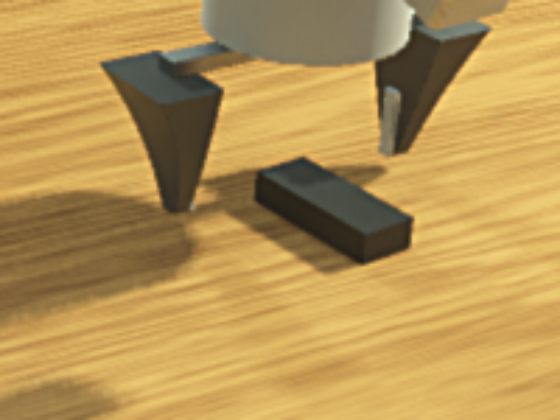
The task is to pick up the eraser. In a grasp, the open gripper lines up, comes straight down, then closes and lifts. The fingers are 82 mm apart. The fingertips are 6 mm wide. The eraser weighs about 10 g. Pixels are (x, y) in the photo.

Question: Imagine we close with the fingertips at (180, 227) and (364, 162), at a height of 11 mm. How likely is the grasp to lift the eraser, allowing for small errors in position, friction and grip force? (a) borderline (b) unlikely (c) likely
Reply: a
